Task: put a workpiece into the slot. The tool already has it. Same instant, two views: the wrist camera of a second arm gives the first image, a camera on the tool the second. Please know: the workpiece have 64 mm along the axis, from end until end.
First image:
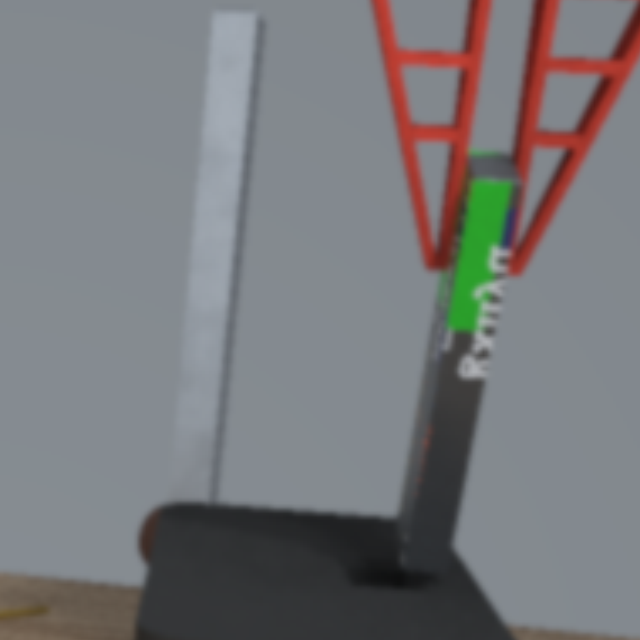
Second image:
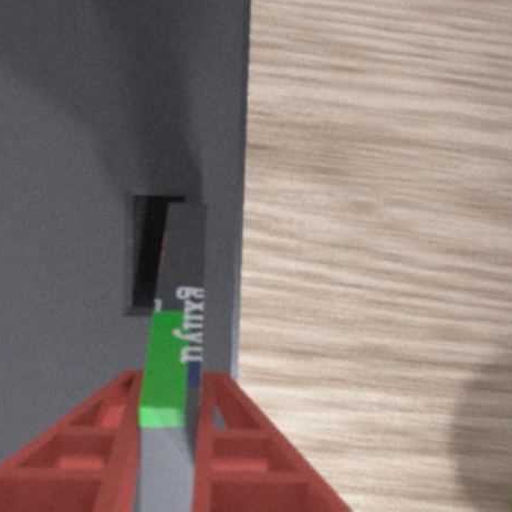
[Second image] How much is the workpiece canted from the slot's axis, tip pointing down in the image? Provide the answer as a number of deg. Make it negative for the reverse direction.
-13

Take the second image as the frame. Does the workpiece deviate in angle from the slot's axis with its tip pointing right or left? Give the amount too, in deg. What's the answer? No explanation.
0°

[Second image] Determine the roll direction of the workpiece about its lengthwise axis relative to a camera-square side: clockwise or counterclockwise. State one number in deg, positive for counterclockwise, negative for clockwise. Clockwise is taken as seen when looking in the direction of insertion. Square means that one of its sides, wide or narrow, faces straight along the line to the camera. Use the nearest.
3

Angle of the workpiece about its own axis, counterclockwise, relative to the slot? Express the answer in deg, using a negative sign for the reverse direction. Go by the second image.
0

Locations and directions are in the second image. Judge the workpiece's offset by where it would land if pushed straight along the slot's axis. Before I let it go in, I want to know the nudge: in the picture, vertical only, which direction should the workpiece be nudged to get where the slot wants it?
Down

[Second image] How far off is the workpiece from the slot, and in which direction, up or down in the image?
1.7 mm up

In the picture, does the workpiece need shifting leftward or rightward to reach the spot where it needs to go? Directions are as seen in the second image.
It needs shifting leftward.

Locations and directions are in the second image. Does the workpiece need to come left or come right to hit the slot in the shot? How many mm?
Left, 6.3 mm

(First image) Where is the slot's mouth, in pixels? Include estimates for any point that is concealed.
[381, 572]

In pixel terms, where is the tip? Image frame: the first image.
[420, 549]

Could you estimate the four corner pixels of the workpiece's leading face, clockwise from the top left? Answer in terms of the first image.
[396, 524], [438, 528], [447, 575], [402, 571]

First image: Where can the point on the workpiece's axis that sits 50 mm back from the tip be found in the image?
[475, 255]

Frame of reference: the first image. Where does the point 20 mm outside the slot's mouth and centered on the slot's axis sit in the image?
[396, 455]

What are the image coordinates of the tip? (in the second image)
[187, 250]

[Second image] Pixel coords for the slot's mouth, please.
[157, 253]

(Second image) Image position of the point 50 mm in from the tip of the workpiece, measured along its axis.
[173, 406]

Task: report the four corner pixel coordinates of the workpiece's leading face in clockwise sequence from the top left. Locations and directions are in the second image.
[169, 202], [207, 203], [204, 295], [167, 295]

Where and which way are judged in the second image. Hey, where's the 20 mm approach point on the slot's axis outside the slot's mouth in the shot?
[147, 280]

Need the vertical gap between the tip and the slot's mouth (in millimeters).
4.3 mm

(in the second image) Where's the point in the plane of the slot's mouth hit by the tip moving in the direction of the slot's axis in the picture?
[188, 245]

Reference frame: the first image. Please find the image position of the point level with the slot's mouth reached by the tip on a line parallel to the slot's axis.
[417, 573]

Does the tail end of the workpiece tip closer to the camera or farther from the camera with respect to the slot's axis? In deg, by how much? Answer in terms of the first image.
Closer, 13°

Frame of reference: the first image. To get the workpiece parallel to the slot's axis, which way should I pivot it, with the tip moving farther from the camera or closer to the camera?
Closer
